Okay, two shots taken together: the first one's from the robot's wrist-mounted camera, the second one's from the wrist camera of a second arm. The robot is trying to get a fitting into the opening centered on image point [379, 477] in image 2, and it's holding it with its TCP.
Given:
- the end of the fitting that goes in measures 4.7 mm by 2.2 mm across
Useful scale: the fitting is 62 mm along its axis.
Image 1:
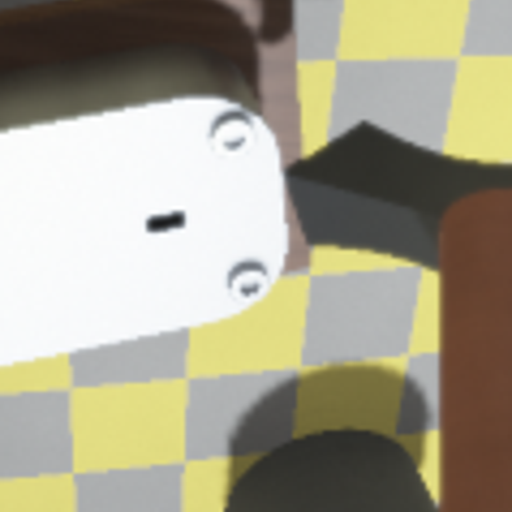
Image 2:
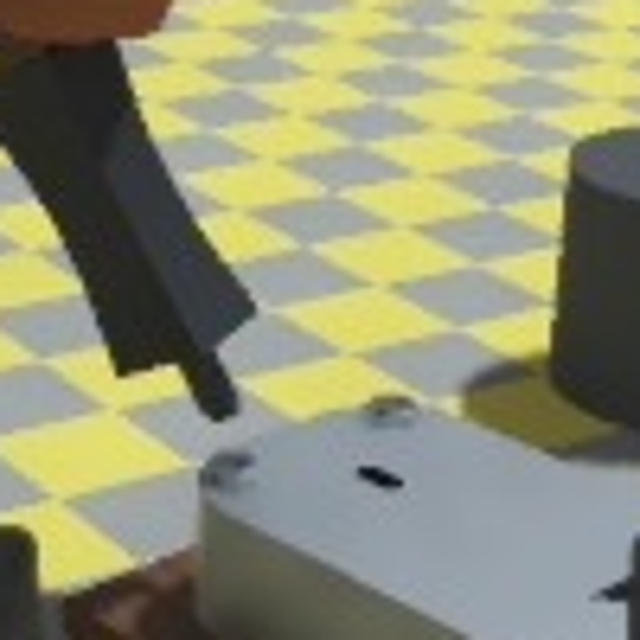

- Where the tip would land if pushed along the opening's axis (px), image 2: [226, 441]
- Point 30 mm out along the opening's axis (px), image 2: [398, 174]
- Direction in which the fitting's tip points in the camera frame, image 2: [0.44, 0.84, 0.32]
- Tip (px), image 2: [227, 417]
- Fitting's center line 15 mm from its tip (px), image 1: [375, 193]
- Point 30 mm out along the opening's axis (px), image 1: [220, 390]

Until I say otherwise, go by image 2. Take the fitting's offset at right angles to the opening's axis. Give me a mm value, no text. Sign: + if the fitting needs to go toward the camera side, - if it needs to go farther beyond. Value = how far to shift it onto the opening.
6.8

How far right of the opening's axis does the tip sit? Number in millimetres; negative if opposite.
-14.9

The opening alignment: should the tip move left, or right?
Right
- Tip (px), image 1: [292, 169]

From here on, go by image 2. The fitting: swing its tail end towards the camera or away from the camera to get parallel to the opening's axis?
Towards

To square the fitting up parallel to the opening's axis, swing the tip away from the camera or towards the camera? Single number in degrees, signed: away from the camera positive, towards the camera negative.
7
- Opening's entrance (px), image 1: [166, 222]
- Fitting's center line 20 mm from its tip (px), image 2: [130, 235]
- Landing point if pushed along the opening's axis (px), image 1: [286, 158]

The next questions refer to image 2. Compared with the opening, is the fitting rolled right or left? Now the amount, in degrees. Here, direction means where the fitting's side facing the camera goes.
Unclear from this view: somewhere between 11° left and 19° right. I'd look again from closer, or from another side.

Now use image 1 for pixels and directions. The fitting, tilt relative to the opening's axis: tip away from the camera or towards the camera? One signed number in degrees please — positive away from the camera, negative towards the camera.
11

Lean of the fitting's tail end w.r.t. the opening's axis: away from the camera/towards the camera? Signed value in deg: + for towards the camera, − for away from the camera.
11

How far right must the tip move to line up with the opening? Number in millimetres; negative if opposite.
-16.2

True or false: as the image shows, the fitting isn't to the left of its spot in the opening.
True
